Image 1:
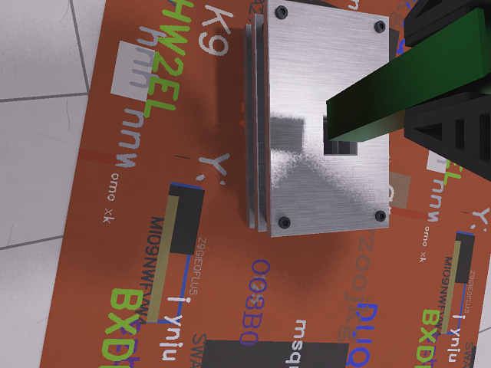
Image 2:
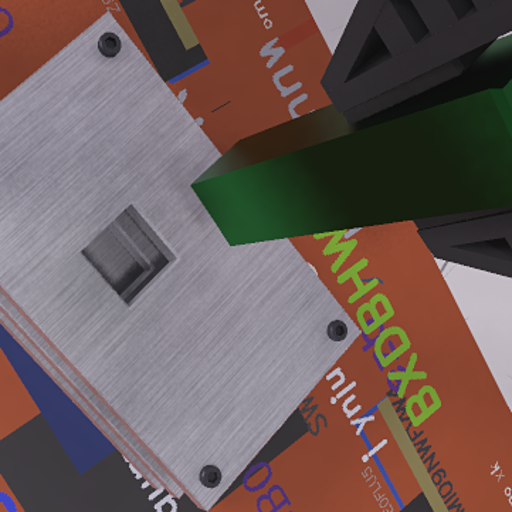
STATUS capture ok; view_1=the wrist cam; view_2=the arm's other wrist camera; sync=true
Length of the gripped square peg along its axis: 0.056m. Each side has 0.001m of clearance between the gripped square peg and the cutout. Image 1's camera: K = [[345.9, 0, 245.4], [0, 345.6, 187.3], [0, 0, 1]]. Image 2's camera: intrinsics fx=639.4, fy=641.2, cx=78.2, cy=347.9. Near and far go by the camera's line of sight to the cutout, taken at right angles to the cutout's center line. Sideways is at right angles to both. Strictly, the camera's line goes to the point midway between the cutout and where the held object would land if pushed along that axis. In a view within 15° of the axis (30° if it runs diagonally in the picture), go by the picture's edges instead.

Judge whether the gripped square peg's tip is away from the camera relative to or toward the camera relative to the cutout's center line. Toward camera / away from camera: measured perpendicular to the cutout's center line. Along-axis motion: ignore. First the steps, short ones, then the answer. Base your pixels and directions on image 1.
Image 1: tip at [343, 122], cutout at [340, 135]
Image 2: tip at [232, 193], cutout at [131, 254]
Let g be the gap along the axis, d the offset away from image 1's camera, and s the offset downward in image 1
s ≈ -4.5 mm
In image 1 it looks 1.5 mm out along the axis: 0.57 g + 0.82 d + 0.02 s = 1.5
In image 2 it looks 21.2 mm out along the axis: 0.41 g - 0.78 d - 0.47 s = 21.2
Solving: g = 21.6 mm, d = -13.1 mm
=> Toward

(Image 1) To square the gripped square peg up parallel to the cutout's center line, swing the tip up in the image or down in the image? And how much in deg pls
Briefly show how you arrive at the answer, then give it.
Tip at [343, 122]
50 mm back along its center line: [482, 57]
If it were straight, that would be at [485, 87]
The difference has a component of 29.8 px up in the image
At about 4.89 px/mm, that's 29.8 / 4.89 = 6.1 mm
Its tail end leans asin(6.1 / 50) = 7° that way, so its tip points down in the image
=> 7° up

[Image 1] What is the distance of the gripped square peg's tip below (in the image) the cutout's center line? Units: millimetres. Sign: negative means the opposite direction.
-4.5

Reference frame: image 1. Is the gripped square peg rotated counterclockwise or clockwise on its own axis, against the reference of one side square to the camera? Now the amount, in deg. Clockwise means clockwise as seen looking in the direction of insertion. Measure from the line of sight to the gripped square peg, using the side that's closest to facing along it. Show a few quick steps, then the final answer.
Across its tip, its midline runs from [342, 105] to [344, 139]
Square to the camera, that would run from [336, 106] to [350, 138]
So it's rolled about 25° clockwise
=> 25° clockwise

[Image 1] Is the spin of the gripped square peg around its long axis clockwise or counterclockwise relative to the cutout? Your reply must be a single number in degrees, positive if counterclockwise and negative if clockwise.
-2
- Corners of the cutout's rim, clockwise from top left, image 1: [324, 115], [356, 117], [356, 154], [324, 154]
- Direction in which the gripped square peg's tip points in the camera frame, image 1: [-0.31, 0.09, 0.95]
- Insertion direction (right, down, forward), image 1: [-0.32, -0.03, 0.95]
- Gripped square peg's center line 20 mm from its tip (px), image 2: [310, 172]
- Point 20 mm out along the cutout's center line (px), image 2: [173, 236]
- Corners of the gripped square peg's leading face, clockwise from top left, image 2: [192, 186], [236, 146], [270, 200], [228, 241]
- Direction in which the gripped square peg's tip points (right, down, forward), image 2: [-0.38, -0.06, 0.92]
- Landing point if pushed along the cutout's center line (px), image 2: [179, 219]
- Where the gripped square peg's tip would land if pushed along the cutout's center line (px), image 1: [311, 130]

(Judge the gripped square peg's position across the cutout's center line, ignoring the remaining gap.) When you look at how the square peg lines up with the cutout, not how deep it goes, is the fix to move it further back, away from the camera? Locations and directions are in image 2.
No

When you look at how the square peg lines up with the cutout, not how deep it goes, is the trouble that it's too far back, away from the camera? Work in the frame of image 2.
Yes
